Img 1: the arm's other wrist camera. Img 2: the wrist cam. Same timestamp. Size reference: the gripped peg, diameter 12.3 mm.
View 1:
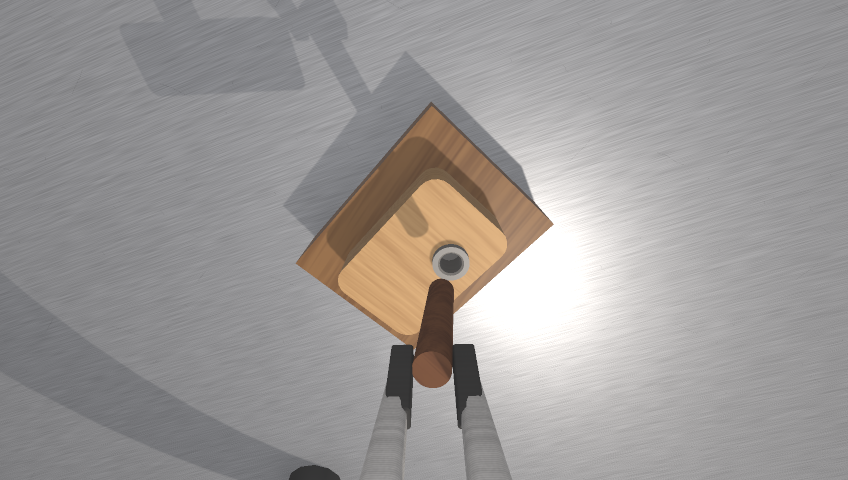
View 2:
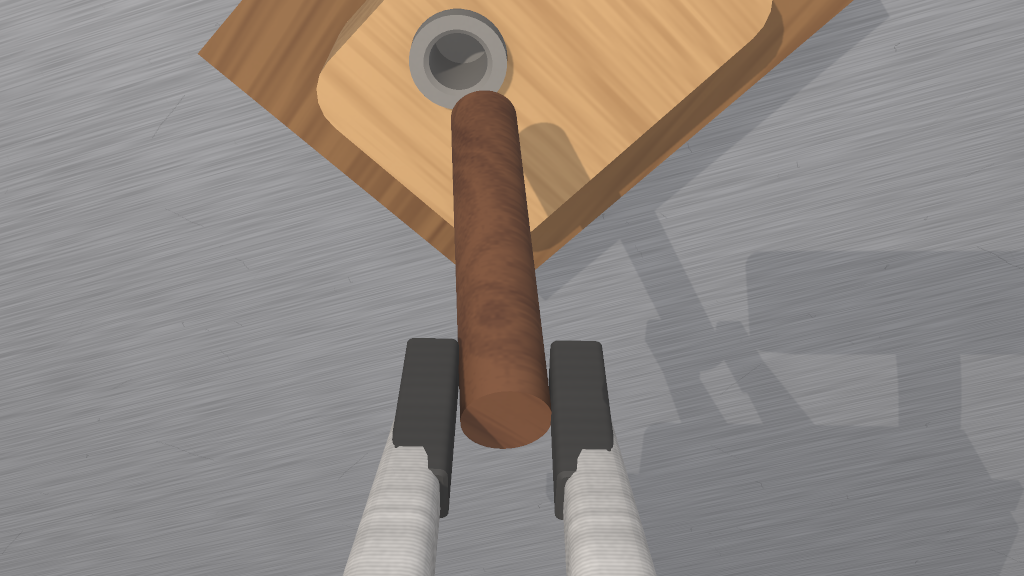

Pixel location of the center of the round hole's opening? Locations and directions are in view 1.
[450, 264]
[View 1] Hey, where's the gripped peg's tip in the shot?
[441, 290]
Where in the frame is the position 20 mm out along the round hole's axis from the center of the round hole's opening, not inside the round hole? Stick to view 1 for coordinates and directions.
[453, 281]
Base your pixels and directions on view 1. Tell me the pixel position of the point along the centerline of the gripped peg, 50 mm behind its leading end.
[435, 338]
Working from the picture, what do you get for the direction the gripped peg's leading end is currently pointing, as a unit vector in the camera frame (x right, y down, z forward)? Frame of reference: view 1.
[0.08, -0.21, 0.97]
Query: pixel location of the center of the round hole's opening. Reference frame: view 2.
[457, 63]
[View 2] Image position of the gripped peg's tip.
[483, 118]
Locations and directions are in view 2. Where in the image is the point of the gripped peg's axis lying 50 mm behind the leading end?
[498, 309]
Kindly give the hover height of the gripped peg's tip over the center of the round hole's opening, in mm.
28.8 mm
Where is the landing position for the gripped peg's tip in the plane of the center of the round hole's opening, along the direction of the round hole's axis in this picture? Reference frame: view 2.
[487, 64]
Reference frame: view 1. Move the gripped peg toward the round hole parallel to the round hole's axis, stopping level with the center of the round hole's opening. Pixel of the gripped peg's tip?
[439, 264]
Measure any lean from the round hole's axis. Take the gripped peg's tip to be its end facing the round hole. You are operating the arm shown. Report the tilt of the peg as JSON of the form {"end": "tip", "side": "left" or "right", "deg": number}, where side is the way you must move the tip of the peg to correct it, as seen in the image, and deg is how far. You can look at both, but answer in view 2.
{"end": "tip", "side": "right", "deg": 5}
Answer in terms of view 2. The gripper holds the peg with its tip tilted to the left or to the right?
The tip is tilted to the left.
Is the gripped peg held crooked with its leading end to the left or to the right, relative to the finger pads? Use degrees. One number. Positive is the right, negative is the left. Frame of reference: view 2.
-4
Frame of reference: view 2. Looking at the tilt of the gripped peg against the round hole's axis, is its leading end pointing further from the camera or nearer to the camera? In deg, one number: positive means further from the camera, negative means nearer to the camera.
-10
